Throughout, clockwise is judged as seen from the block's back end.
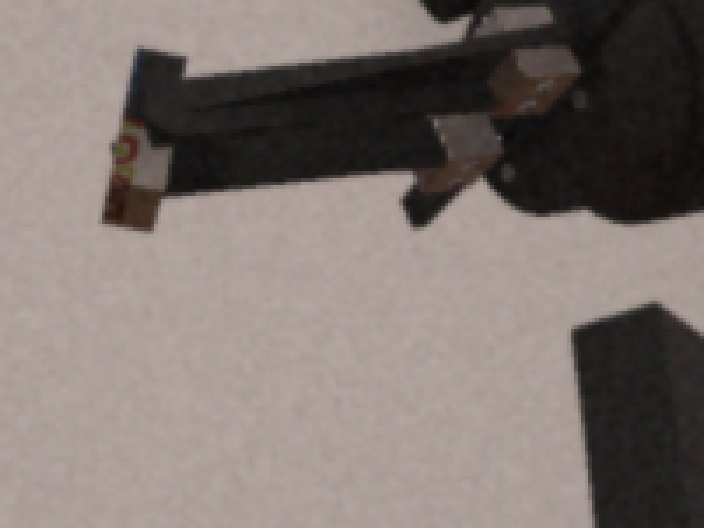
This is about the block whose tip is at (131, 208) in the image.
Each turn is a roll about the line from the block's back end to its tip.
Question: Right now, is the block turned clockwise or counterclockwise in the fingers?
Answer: clockwise
